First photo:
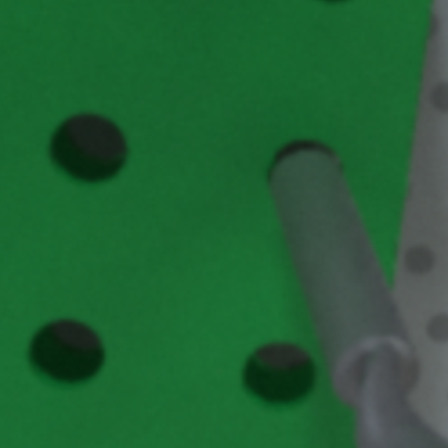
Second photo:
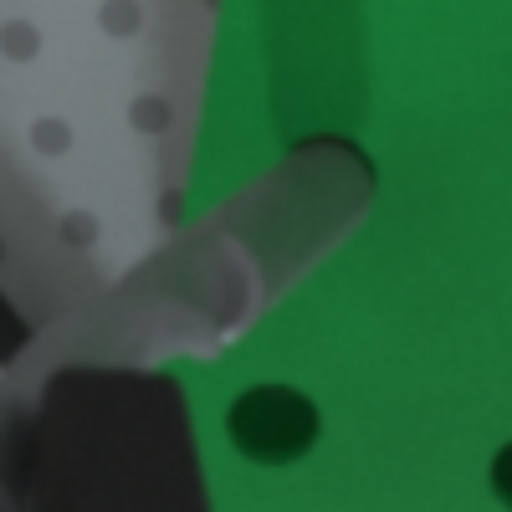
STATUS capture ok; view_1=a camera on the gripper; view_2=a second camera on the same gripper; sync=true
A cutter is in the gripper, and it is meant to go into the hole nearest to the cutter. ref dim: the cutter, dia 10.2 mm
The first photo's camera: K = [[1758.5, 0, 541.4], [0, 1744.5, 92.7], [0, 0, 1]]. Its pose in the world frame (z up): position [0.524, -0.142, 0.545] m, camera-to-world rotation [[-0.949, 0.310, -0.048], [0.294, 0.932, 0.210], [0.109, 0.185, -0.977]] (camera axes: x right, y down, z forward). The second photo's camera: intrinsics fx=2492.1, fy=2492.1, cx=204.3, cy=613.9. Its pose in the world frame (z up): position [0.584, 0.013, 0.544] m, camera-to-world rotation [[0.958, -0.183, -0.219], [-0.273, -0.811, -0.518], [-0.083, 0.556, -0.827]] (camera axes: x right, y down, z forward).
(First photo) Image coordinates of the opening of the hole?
(305, 175)

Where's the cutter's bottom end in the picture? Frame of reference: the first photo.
(305, 179)

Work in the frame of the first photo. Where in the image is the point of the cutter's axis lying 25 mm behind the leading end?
(337, 268)

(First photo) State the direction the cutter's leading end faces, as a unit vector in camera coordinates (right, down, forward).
[-0.28, -0.41, 0.87]

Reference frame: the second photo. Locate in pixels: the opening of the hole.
(326, 181)

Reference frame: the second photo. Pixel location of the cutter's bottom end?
(325, 191)

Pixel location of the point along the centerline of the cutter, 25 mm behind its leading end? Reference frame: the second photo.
(270, 235)

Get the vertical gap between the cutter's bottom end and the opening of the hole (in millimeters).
2

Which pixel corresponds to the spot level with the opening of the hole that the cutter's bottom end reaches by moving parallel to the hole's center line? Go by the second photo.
(326, 181)

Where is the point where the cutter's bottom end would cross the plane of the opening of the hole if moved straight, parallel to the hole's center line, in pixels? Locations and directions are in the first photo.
(305, 175)

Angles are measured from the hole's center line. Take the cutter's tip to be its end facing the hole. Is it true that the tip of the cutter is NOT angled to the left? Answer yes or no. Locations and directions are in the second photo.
yes

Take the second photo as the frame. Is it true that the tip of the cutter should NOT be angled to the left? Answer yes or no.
no

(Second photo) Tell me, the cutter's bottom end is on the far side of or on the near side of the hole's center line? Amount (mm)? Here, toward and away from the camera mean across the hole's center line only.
0 mm

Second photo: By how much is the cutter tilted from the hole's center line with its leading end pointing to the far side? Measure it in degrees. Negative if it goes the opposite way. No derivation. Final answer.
14

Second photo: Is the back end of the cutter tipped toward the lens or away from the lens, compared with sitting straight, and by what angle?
Toward the lens, 14°
